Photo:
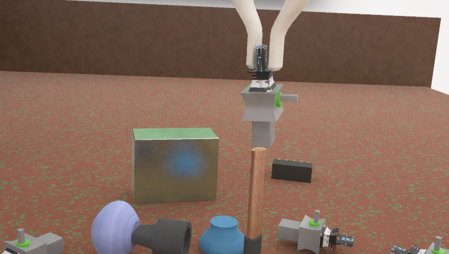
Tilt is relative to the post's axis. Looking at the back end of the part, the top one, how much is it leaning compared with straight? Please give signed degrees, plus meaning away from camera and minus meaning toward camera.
-4°
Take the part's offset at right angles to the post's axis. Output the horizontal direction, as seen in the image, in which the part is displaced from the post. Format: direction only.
right
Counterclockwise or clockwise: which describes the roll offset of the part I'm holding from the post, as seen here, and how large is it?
Counterclockwise, 16°.
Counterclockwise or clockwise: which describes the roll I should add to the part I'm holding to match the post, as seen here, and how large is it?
Clockwise, 16°.
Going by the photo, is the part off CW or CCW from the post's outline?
It's off 16° CCW.
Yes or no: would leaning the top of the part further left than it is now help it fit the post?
no
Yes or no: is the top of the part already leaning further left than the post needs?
yes
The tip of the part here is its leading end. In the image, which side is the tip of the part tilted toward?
Right
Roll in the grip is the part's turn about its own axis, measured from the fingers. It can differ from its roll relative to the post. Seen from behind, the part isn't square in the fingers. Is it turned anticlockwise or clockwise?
anticlockwise
